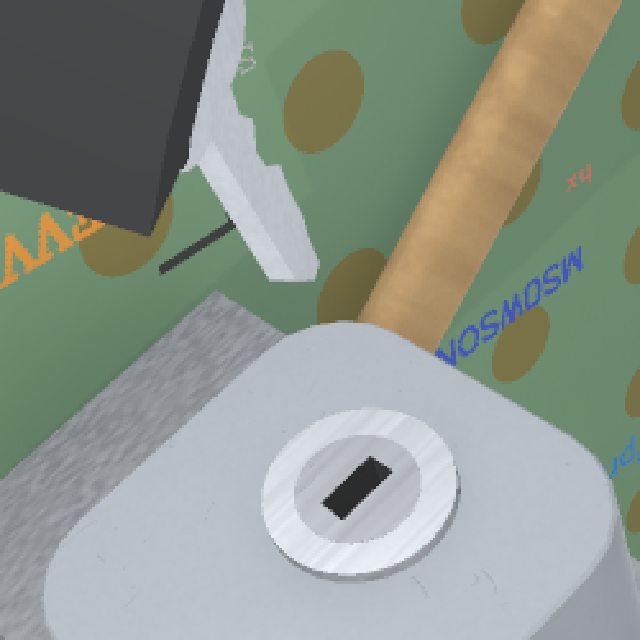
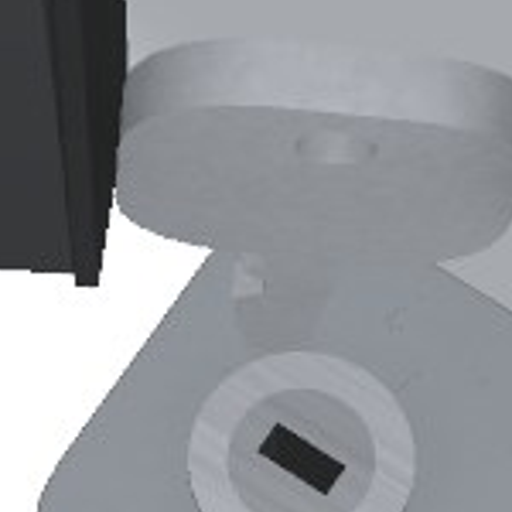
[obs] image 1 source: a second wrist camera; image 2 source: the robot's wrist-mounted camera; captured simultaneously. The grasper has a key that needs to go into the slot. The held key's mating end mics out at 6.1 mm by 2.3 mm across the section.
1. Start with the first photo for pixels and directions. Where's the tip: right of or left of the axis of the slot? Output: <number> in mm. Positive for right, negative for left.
+3

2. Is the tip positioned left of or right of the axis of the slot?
right

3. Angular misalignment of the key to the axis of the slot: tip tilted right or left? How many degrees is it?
6 degrees right

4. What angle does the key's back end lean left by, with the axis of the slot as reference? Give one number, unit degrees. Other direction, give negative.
+6

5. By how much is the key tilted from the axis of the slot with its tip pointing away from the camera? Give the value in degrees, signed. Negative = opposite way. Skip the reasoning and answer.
+3

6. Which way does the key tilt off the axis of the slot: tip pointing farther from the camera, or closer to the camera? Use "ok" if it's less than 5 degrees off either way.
ok

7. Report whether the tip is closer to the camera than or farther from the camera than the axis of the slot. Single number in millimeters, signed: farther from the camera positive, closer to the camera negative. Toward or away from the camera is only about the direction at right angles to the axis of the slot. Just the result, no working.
+2

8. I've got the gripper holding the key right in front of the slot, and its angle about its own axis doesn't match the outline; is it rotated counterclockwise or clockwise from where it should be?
It's rotated 30° counterclockwise from where it should be.

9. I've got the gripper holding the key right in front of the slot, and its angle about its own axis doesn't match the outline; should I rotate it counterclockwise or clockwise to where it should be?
Rotate it 30° clockwise.
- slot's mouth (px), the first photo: [356, 487]
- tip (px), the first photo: [304, 272]
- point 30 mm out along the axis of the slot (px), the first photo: [264, 273]
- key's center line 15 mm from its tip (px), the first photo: [235, 155]
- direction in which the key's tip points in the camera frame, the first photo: [0.45, 0.61, 0.65]
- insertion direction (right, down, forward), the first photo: [0.37, 0.69, 0.62]
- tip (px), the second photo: [260, 331]
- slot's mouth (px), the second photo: [301, 459]
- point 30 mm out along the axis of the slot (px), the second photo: [312, 336]
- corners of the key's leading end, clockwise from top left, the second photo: [248, 314], [274, 316], [272, 349], [245, 346]
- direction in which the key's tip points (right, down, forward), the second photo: [-0.09, 0.20, 0.97]
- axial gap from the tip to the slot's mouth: 26 mm
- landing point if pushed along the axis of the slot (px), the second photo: [259, 439]
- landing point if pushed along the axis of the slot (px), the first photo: [379, 458]

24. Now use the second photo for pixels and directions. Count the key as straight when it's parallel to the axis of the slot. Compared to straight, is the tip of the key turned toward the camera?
No

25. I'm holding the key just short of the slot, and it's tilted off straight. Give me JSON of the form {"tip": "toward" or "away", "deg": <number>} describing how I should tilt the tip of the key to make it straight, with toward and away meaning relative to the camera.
{"tip": "toward", "deg": 3}
